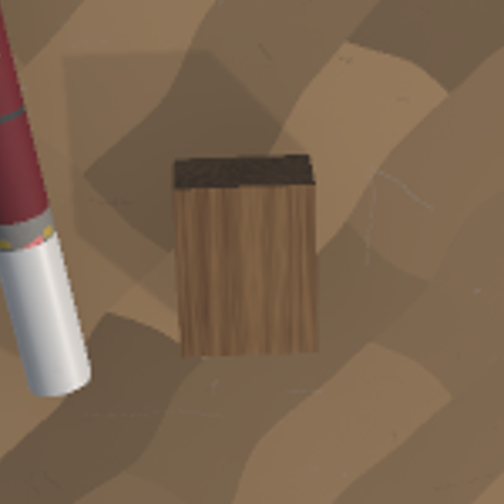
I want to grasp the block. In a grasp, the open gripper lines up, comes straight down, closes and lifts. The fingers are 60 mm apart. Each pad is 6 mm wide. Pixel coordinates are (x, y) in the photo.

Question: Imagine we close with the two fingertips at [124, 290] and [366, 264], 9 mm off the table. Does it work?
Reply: Yes.
